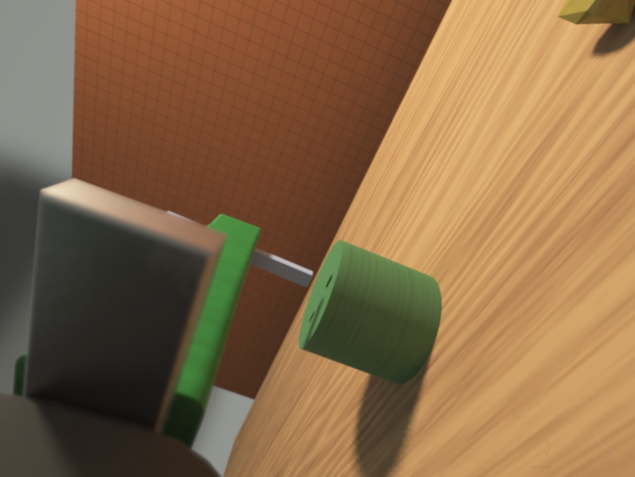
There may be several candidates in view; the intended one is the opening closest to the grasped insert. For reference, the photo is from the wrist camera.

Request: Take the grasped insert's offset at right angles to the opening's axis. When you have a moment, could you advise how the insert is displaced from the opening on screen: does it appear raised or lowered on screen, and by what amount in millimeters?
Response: Lowered, 2 mm
